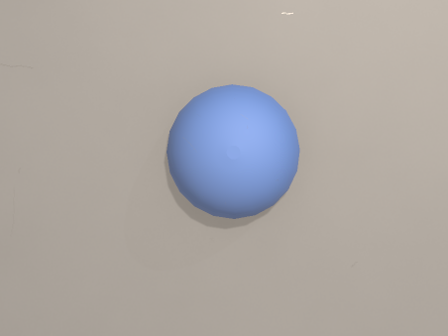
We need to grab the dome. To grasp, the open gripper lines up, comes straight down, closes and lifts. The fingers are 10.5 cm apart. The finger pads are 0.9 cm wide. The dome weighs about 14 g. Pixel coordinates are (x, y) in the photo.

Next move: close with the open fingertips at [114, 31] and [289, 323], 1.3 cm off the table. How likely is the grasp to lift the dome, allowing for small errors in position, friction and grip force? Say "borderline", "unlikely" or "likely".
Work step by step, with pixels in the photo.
Way in: clear.
The fingers overlap it by 0.7 cm from their tips.
They meet a corner or a slope.
That's too steep for friction to hold.
Answer: unlikely
